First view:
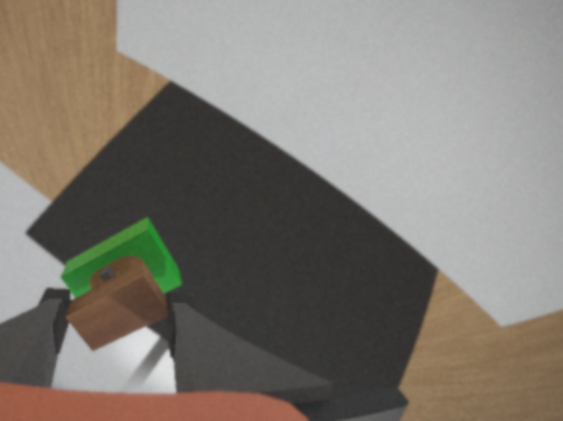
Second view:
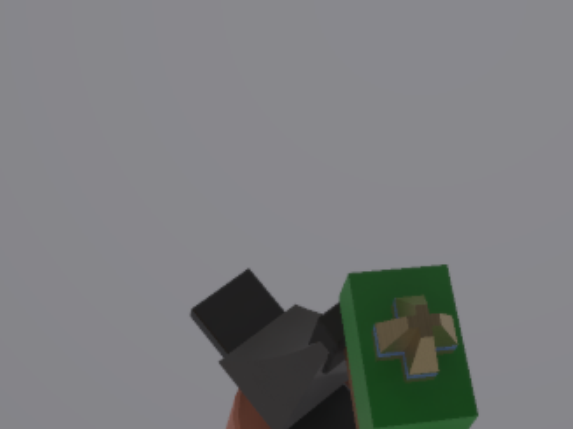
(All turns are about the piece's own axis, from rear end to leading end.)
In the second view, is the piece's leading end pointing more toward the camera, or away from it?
toward
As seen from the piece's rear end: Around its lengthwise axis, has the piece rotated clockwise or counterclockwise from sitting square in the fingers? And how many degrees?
counterclockwise, 31.8°
